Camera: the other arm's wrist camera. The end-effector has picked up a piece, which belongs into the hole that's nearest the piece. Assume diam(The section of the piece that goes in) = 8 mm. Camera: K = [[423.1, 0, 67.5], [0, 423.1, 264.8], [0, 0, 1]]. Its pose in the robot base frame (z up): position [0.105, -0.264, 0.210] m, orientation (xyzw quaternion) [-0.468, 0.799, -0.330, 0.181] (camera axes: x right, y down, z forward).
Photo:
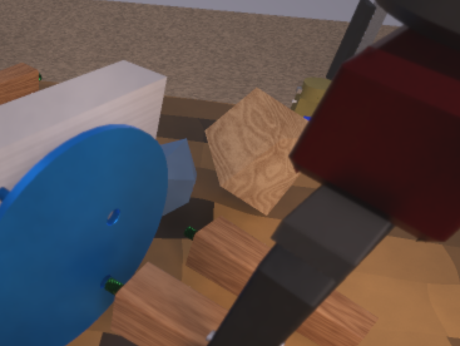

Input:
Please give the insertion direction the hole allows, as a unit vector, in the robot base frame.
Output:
[0.97, 0.23, 0.00]
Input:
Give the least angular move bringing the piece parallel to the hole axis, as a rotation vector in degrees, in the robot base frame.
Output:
[0, 0, -7]
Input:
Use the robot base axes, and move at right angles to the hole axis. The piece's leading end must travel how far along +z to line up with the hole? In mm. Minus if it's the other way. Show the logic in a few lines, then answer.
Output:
Move down in the image ≈ 0.0 mm, along [-0.19, 0.79, -0.58]
Move farther from the camera ≈ -0.1 mm, along [0.14, -0.57, -0.81]
z: 0.0 × -0.58 + -0.1 × -0.81 = 0.1 mm
Answer: 0.1
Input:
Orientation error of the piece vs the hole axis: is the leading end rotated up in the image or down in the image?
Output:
Down
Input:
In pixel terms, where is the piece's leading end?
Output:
(108, 283)
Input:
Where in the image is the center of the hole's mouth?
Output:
(105, 281)
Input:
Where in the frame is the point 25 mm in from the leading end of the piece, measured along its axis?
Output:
(148, 307)
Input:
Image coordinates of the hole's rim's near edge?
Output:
(103, 279)
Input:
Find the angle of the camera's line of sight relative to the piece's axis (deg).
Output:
70
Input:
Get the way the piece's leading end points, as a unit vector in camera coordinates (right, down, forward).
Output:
[-0.77, -0.46, 0.44]
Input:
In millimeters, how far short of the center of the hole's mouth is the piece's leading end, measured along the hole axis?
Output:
1.8 mm
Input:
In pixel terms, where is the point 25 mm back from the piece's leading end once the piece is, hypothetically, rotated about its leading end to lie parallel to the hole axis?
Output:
(144, 310)
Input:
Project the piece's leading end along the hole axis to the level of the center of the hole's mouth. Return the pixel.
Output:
(105, 281)
